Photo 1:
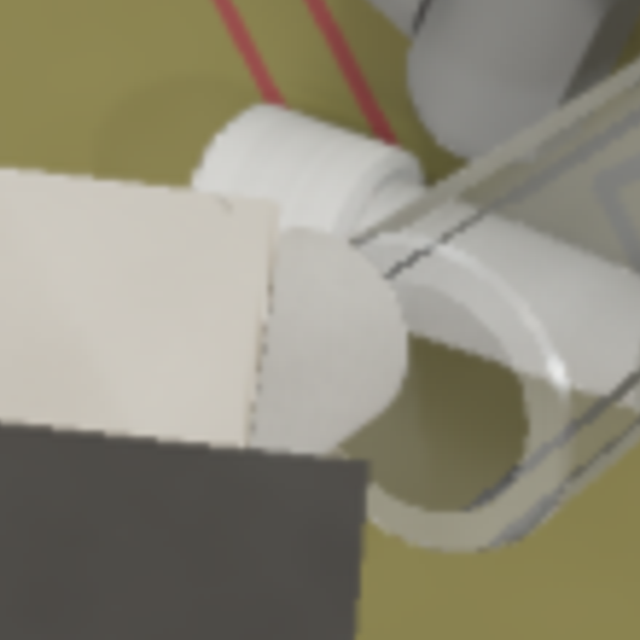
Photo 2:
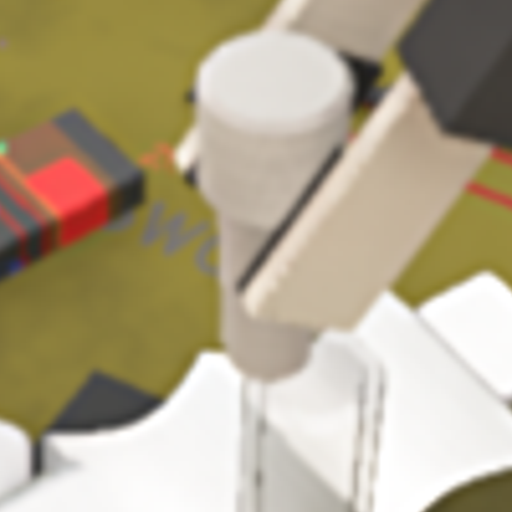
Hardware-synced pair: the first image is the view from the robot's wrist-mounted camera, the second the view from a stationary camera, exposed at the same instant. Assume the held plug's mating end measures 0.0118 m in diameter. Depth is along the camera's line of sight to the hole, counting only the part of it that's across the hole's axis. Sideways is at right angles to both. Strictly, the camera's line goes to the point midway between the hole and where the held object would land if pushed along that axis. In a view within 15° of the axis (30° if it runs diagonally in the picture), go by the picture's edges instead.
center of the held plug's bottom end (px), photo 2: [268, 350]
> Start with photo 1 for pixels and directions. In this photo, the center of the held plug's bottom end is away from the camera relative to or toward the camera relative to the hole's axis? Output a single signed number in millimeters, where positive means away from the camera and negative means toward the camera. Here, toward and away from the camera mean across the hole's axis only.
1
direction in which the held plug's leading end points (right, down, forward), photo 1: [0.50, -0.27, 0.82]
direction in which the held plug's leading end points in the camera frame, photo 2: [-0.08, 0.77, 0.63]
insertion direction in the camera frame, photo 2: [-0.10, 0.76, 0.64]
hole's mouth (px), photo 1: [420, 398]
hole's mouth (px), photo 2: [314, 375]
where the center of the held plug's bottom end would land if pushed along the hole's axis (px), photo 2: [267, 365]
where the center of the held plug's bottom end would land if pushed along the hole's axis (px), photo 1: [347, 308]
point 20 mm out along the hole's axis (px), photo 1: [176, 575]
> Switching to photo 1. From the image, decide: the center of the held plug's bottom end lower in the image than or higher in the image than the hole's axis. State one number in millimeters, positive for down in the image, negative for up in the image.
-6
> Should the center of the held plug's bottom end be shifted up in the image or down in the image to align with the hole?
down
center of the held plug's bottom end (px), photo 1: [319, 326]
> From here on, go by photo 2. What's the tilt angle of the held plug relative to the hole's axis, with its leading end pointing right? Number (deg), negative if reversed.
1
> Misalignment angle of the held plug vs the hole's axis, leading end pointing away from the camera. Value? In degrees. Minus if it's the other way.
-1
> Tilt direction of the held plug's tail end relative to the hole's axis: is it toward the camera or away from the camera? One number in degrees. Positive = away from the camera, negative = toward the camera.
1
